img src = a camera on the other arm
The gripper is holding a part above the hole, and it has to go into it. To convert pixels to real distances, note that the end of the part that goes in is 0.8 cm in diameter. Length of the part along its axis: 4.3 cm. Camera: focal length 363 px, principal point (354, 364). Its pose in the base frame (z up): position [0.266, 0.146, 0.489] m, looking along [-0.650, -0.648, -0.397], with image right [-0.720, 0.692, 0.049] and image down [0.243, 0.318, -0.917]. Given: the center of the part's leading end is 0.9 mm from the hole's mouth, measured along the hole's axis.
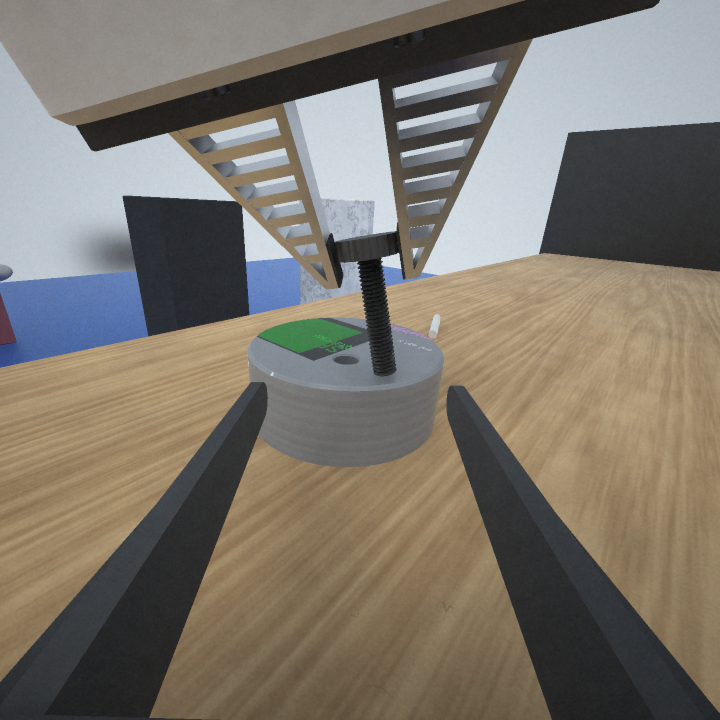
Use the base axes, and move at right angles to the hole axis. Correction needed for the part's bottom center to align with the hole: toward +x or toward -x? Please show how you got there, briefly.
Move to the right ≈ -13.7 mm, along [-0.68, 0.73, 0.00]
Move away from the viewer ≈ 11.1 mm, along [-0.73, -0.68, 0.00]
x: -13.7 × -0.68 + 11.1 × -0.73 = 1.2 mm
So: +x

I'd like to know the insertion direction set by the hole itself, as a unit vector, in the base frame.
[0.00, 0.00, -1.00]

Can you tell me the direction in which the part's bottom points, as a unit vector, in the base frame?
[-0.13, 0.17, -0.98]

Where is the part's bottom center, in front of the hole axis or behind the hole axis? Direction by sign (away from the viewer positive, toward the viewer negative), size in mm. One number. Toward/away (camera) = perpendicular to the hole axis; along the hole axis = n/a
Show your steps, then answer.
Bottom at (385, 371), hole at (346, 358)
Gap along the axis ≈ 0.9 mm
Pushed straight in, it lands at (384, 374)
Its miss has a component of 12.6 px toward the viewer
Scale that way ≈ 1.14 px/mm
Offset = 12.6 / 1.14 = 11.1 mm
So: -11.1

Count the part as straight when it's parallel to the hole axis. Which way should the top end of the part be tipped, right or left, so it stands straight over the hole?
It should be tipped right.

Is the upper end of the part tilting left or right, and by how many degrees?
Left, 12 degrees

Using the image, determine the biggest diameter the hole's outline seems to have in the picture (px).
25

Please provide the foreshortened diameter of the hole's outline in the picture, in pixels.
10

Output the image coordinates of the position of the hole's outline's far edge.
(347, 354)

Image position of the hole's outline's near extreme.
(345, 363)

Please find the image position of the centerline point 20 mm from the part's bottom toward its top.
(376, 313)

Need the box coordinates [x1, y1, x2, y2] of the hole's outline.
[333, 354, 358, 363]

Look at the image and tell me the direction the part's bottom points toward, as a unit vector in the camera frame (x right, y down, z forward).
[0.16, 0.92, 0.36]

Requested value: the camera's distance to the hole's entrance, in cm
13.2 cm
